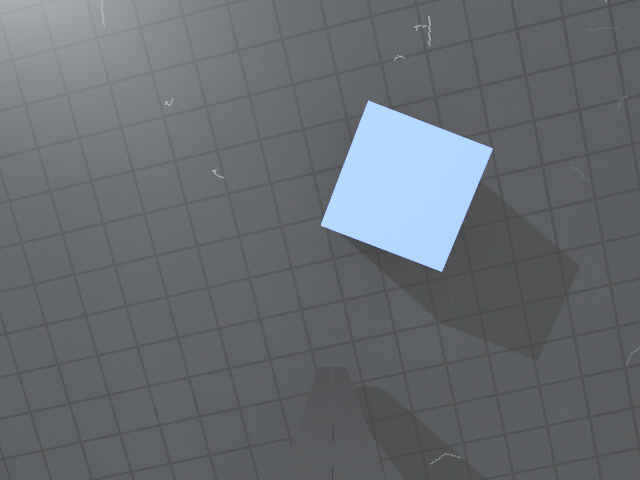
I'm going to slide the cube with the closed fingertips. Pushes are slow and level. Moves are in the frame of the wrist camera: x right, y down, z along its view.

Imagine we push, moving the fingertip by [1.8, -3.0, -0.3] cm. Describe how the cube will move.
It slides, and turns counterclockwise by about 25° (seen from above).
